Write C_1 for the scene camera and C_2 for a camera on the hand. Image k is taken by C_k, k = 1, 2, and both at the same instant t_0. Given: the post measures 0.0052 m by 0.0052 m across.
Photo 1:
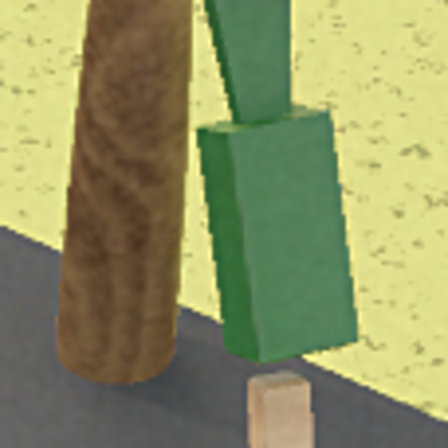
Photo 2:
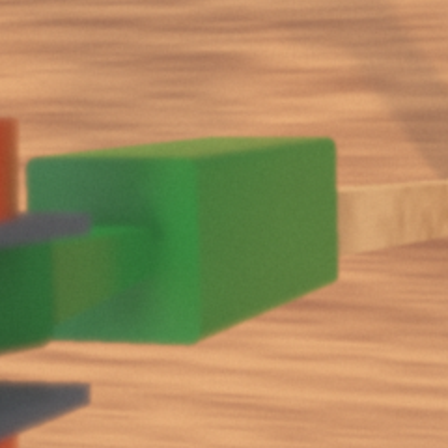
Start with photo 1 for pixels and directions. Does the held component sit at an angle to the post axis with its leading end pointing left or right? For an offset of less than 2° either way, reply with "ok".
right

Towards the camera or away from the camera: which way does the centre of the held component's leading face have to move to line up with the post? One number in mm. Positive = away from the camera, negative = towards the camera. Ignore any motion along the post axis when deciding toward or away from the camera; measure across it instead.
1

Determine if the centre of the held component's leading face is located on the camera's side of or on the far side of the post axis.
camera's side

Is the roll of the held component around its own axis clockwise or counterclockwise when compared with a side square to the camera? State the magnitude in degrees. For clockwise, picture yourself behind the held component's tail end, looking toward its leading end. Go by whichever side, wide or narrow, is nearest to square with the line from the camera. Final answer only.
19° counterclockwise

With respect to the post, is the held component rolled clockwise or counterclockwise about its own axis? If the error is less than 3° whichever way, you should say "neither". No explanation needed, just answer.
neither

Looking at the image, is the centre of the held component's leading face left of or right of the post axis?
right

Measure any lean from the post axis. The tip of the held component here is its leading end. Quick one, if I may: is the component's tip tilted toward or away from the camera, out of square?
Toward

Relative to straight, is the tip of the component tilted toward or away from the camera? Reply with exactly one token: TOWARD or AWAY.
TOWARD
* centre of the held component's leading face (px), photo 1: x=292, y=347
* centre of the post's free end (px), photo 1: x=277, y=377
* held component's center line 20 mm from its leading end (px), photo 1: x=268, y=162
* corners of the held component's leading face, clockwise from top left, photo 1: x=223, y=352, x=324, y=330, x=363, y=342, x=259, y=366
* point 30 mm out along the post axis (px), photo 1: x=262, y=97
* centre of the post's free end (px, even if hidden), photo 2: x=302, y=224
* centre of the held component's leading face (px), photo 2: x=269, y=209
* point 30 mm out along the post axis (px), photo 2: x=89, y=252
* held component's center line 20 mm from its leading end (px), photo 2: x=147, y=241
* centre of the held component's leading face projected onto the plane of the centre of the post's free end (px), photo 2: x=287, y=207
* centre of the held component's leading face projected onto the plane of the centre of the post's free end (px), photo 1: x=294, y=377
